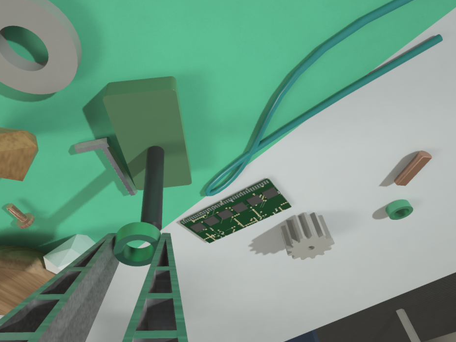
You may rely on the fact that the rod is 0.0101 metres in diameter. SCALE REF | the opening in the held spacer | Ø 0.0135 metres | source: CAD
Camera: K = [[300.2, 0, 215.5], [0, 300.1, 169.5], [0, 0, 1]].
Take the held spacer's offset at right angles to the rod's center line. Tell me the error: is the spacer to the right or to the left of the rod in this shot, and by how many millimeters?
To the left, 4.9 millimeters
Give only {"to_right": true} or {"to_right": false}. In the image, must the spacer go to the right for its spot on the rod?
{"to_right": true}
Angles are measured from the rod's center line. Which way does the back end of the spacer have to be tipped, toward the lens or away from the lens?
Away from the lens
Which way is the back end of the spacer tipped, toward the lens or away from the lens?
Toward the lens
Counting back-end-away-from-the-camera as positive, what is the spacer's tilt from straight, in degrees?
-11 degrees
